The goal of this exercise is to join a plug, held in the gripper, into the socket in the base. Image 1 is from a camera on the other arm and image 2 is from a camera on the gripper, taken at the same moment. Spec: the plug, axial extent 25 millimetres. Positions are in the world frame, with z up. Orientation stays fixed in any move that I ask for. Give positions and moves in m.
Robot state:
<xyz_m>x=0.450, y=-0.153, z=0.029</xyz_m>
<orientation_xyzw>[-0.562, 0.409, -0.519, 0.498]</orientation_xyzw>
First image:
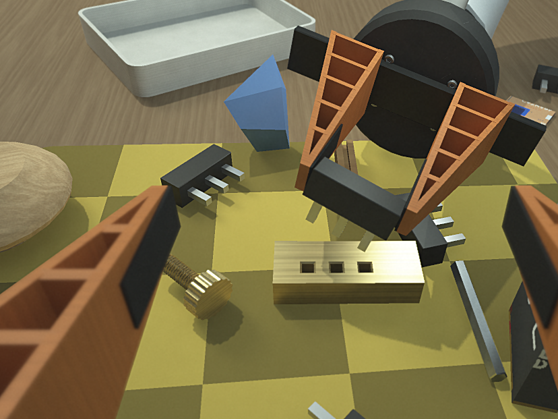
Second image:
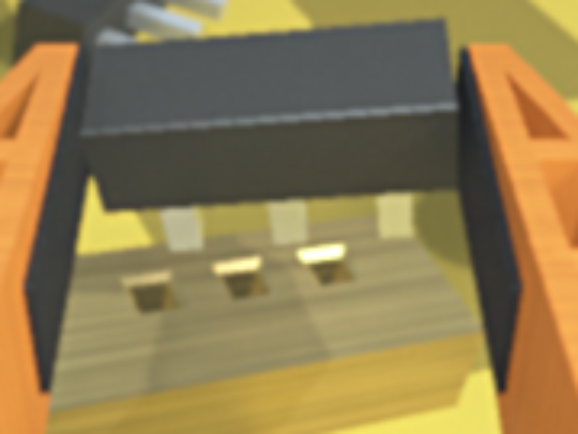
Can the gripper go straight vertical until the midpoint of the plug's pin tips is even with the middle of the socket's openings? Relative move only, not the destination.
x=0.000, y=0.000, z=-0.013
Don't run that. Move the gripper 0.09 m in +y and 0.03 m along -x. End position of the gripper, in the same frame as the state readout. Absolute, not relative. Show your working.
Now at x=0.450, y=-0.153, z=0.029
Move by x=-0.030, y=0.090, z=0.000
x: 0.450 - 0.030 = 0.420
y: -0.153 + 0.090 = -0.063
z: 0.029 + 0.000 = 0.029
So: x=0.420, y=-0.063, z=0.029
